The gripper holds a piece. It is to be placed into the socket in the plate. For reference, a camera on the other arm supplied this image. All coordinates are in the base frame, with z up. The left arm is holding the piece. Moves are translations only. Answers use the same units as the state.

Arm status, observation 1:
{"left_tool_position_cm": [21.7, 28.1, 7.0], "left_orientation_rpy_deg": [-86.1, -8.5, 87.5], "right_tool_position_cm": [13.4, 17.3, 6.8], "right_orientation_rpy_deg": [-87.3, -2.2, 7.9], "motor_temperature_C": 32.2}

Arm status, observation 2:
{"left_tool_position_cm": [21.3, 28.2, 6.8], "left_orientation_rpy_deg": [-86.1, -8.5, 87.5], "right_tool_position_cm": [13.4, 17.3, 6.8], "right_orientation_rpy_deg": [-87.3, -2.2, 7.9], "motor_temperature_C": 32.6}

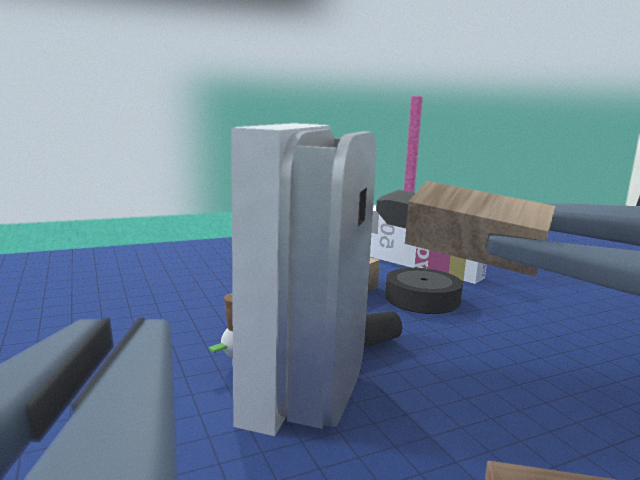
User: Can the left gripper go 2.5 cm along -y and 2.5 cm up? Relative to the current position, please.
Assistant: [0.0, -2.5, 2.5]
